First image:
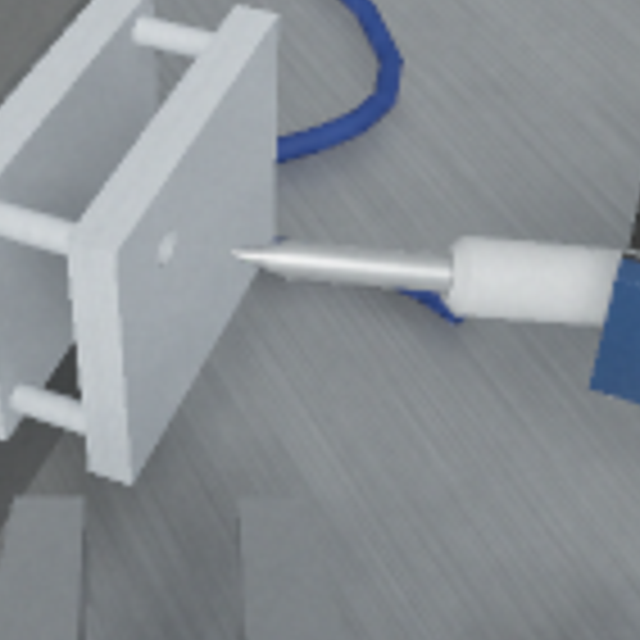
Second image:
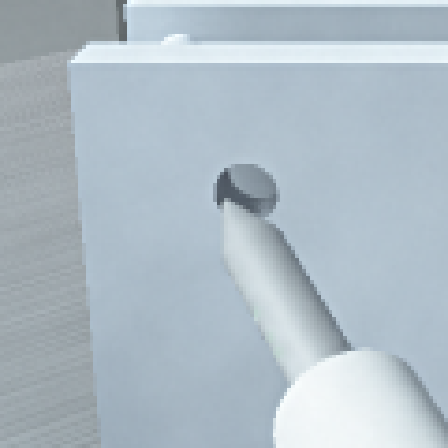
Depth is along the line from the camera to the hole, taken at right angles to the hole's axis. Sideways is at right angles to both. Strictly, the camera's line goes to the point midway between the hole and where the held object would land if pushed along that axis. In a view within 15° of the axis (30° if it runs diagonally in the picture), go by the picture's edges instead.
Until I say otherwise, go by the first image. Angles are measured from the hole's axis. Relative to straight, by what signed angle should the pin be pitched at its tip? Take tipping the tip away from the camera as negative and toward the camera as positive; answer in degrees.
-26°
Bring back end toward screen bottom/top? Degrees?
Toward screen bottom, 10°
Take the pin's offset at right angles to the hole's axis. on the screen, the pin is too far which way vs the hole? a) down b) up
b
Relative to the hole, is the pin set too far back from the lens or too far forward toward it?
Too far forward toward the lens, 2 mm.
